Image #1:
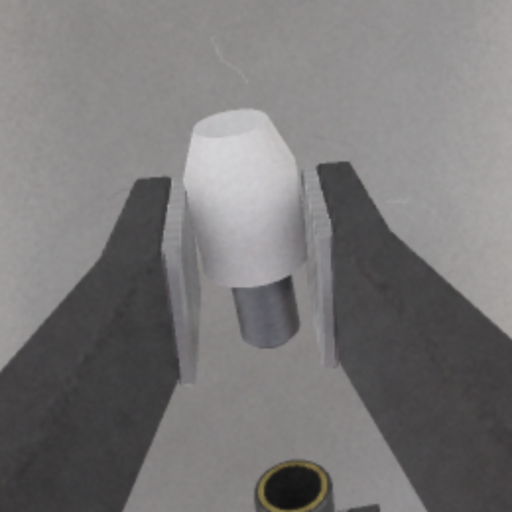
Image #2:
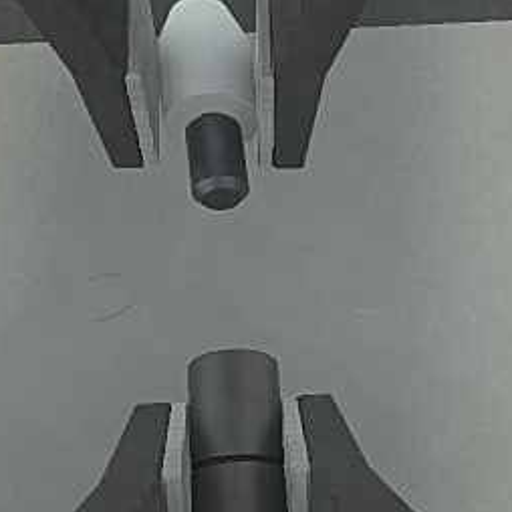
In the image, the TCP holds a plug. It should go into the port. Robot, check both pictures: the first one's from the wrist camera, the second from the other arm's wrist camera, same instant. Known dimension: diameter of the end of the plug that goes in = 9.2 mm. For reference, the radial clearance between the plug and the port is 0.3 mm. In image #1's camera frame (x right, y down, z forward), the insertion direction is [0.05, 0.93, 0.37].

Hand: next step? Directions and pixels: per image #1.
Tilt the plug's rear end 4° right, pivoting on its leading end. Shift the plug 1 mm right and 2 mm closer to the camera. Then slide it straight in.
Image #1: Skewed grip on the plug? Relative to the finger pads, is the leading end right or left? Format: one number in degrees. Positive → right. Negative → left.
6
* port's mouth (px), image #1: [293, 487]
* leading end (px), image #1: [272, 335]
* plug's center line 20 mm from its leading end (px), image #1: [249, 222]
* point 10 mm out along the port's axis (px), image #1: [287, 439]
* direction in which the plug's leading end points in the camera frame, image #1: [0.12, 0.92, 0.38]
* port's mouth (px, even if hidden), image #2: [233, 364]
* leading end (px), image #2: [221, 199]
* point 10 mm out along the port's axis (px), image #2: [229, 301]
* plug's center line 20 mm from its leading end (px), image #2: [208, 94]
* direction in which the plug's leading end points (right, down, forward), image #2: [0.15, 0.94, -0.31]
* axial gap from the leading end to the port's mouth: 29 mm
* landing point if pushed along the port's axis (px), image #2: [229, 369]
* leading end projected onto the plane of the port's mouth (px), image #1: [288, 478]
